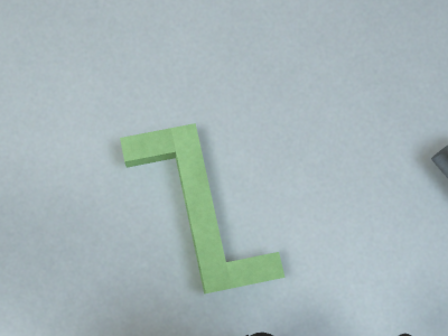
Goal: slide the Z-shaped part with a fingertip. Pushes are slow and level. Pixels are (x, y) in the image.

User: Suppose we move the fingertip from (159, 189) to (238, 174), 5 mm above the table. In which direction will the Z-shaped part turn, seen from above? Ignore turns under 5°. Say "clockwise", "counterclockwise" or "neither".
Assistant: clockwise
